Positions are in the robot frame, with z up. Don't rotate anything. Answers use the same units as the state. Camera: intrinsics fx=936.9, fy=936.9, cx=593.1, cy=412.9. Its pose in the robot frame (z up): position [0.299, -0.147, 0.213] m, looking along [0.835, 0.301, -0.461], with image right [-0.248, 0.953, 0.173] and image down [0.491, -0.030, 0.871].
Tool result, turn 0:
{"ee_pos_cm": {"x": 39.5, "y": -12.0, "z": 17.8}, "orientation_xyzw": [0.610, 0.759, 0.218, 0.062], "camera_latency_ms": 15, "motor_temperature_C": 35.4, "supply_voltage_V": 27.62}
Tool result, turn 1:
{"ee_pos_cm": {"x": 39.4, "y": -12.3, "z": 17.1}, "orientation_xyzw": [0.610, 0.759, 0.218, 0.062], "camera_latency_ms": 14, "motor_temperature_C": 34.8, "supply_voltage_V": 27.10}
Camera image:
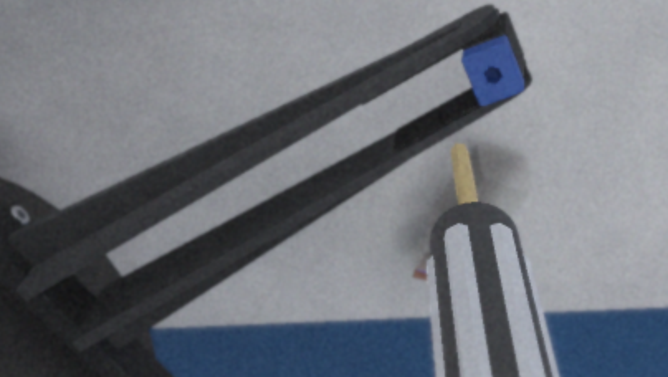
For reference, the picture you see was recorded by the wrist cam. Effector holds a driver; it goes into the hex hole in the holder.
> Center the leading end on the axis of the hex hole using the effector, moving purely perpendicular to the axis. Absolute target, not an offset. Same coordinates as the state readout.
{"x": 38.9, "y": -11.8, "z": 17.0}
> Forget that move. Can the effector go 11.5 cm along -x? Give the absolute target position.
{"x": 27.9, "y": -12.3, "z": 17.1}
